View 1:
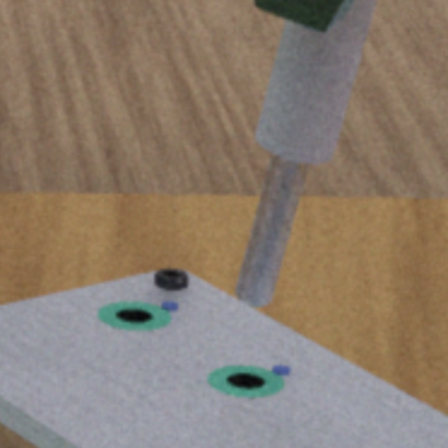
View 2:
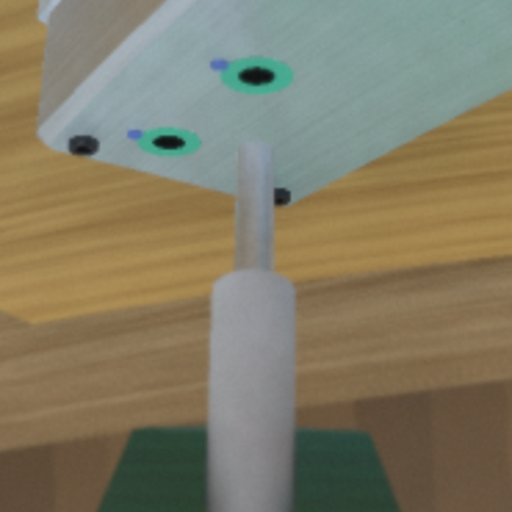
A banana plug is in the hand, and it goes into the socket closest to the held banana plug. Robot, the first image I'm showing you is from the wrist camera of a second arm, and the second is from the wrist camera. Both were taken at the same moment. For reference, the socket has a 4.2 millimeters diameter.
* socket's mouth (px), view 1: [246, 381]
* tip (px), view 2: [255, 148]
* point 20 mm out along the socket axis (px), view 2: [255, 238]
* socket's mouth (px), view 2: [256, 76]
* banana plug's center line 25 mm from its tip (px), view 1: [311, 82]
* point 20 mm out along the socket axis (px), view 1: [258, 205]
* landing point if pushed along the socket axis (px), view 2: [256, 76]
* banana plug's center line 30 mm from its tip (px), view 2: [251, 399]
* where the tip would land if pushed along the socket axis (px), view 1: [246, 381]
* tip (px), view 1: [251, 300]
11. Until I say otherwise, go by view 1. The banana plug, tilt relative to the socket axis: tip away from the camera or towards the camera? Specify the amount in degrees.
away, 2.6°
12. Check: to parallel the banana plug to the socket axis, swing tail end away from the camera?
yes
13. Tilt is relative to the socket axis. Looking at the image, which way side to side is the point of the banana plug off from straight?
Left
